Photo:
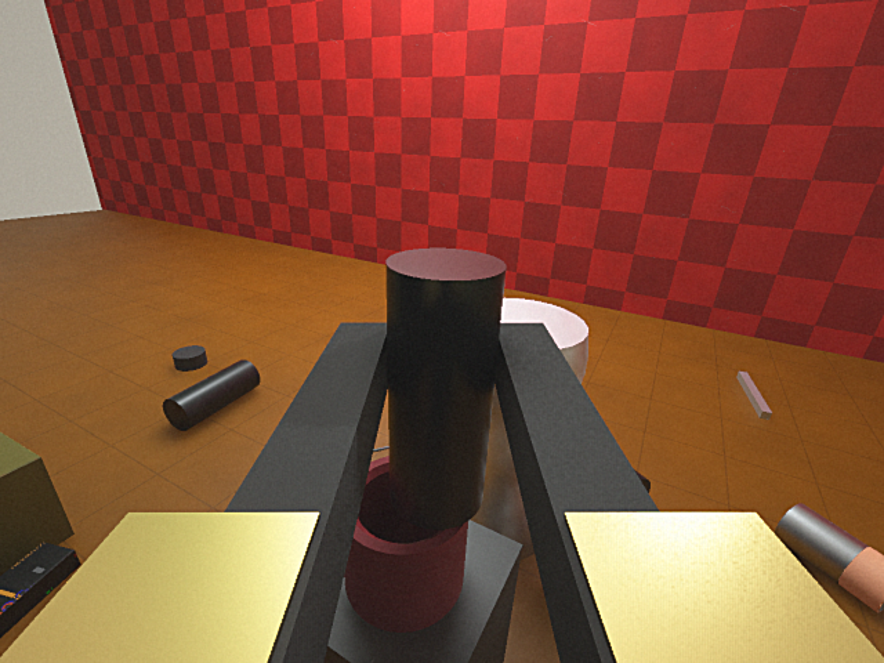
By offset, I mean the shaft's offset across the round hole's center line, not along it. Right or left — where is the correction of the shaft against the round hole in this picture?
Left
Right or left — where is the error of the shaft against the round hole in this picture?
Right
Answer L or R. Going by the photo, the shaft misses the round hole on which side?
R
